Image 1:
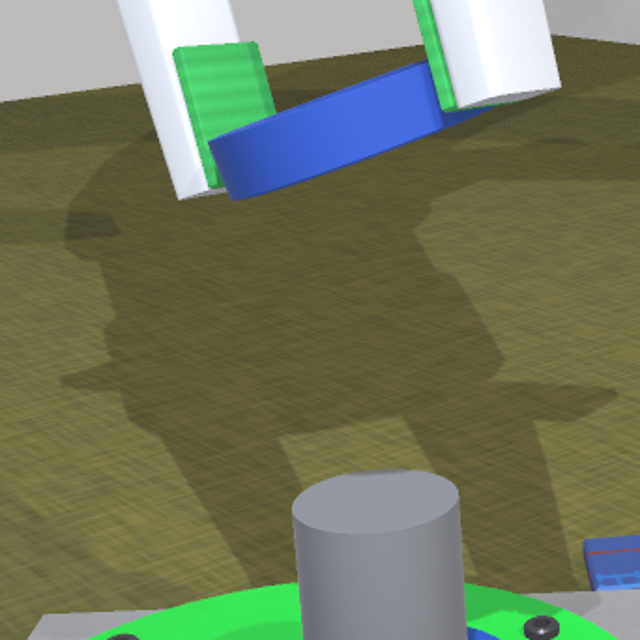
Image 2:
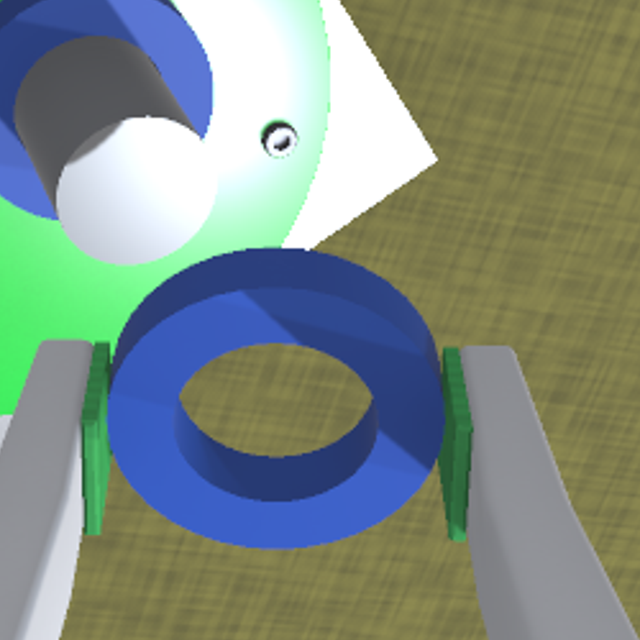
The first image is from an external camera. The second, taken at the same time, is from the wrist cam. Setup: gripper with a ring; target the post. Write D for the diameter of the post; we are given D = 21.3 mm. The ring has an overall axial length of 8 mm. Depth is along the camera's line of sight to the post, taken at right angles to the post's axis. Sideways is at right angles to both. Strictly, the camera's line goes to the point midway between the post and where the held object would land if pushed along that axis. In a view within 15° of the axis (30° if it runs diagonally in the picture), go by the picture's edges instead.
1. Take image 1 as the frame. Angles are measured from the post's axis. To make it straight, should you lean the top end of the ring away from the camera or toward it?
toward
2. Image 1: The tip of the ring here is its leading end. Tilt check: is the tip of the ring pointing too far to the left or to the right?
right
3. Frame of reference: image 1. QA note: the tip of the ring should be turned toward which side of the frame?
Left
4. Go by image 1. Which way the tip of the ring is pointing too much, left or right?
It points too much to the right.
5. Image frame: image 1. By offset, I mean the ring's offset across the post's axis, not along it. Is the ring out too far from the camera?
No
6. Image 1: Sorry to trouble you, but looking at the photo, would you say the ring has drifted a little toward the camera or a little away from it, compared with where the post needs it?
toward
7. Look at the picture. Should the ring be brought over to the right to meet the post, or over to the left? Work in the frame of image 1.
left
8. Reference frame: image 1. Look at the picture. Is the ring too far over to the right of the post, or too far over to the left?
right
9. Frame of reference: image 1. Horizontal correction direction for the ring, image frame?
left
